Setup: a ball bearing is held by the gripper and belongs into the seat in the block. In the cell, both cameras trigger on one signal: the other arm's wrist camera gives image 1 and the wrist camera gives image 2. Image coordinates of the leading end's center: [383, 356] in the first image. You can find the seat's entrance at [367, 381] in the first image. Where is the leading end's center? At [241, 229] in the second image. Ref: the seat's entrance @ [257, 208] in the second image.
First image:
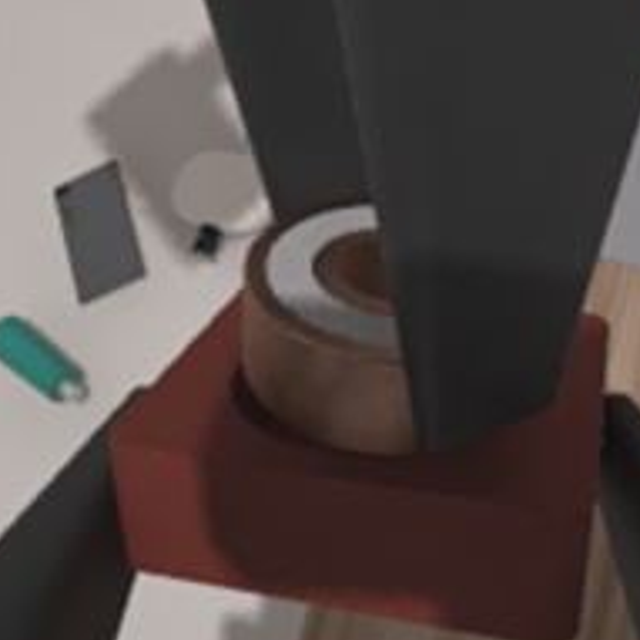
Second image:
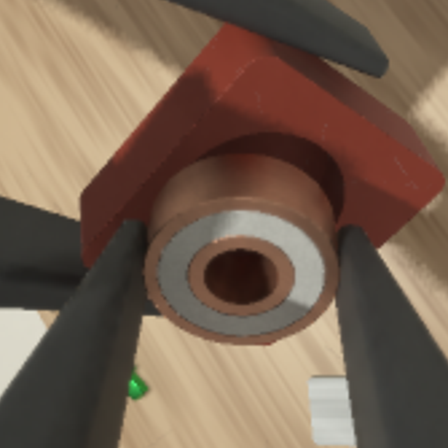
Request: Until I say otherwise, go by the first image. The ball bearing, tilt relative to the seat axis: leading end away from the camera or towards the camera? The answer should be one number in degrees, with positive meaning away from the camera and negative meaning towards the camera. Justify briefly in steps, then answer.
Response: If it were straight, the ball bearing would be seen about 63° from end-on
It's seen about 52° from end-on
Its back end leans 63 - 52 = 11° towards the camera, so its leading end points away from the camera
=> 11
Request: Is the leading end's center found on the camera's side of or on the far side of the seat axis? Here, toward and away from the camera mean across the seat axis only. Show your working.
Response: The first image: leading end at [383, 356], seat at [367, 381]
The second image: leading end at [241, 229], seat at [257, 208]
Let g be the gap along the axis, d the offset away from the first image's camera, and s the offset to the right in the first image
s ≈ 1.8 mm
In the first image it looks 2.8 mm out along the axis: 0.88 g + 0.48 d = 2.8
In the second image it looks -3.6 mm across the axis (right is positive): 0.74 d - 0.67 s = -3.6
Solving: g = 4.9 mm, d = -3.2 mm
=> Camera's side
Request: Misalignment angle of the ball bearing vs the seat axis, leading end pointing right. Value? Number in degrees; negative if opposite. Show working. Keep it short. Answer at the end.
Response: Leading end at [383, 356]
10 mm back along its center line: [391, 280]
If it were straight, that would be at [385, 271]
The difference has a component of 6.5 px right
At about 9.54 px/mm, that's 6.5 / 9.54 = 0.7 mm
Its back end leans asin(0.7 / 10) = 4° that way, so its leading end points left
=> -4
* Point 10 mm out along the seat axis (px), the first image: [368, 301]
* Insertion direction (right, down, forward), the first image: [0.00, 0.91, 0.42]
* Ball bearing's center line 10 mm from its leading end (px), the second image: [241, 271]
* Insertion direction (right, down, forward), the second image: [-0.16, -0.58, 0.80]
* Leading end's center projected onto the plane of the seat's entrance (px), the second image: [236, 211]
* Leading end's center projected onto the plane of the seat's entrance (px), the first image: [383, 395]
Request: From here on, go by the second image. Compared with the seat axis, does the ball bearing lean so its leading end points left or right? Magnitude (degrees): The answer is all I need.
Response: Right, 11°
